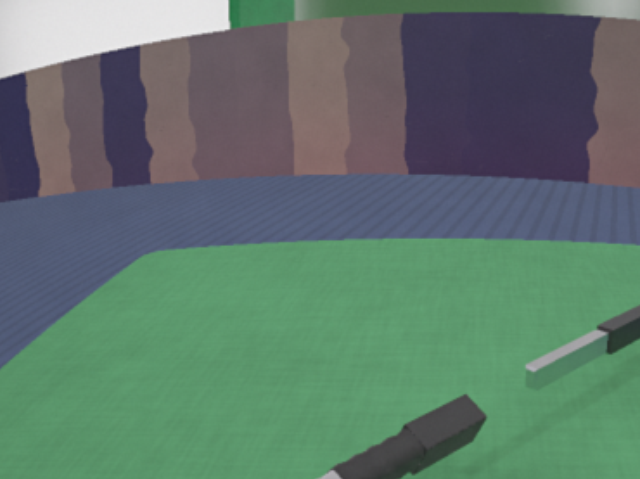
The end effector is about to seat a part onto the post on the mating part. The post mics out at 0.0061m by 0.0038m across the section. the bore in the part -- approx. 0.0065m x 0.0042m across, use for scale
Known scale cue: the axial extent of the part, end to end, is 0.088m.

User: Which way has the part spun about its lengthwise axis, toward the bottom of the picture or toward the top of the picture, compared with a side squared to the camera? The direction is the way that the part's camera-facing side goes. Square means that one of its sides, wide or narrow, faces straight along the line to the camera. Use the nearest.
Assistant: up
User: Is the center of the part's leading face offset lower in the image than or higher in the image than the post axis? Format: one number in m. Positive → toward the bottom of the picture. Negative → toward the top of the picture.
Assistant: 0.0014
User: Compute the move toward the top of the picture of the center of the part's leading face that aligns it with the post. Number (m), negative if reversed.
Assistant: 0.0014
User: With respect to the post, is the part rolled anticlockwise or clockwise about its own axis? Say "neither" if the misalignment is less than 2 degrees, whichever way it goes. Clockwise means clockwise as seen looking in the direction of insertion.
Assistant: clockwise
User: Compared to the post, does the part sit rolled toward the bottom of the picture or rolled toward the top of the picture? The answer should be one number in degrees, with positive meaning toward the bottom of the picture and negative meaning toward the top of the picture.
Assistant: 29
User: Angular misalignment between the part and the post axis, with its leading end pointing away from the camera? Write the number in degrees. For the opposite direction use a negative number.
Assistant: -1
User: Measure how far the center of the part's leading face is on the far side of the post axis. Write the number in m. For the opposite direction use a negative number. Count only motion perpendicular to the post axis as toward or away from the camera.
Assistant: 0.0042
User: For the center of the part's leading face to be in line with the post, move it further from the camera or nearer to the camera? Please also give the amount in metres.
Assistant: 0.0042 m nearer
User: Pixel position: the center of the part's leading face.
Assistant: (469, 417)
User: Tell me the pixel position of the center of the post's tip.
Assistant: (529, 378)
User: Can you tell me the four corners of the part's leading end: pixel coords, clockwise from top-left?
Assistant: (466, 392), (488, 416), (472, 442), (451, 418)
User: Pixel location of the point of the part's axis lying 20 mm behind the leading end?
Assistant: (407, 451)
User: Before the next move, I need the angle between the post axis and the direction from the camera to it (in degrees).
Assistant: 44
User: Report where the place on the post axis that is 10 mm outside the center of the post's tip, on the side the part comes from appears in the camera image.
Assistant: (504, 392)
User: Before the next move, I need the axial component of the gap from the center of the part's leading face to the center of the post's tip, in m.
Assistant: 0.0199
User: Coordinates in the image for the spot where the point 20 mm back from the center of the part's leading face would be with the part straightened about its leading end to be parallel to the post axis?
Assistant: (408, 451)
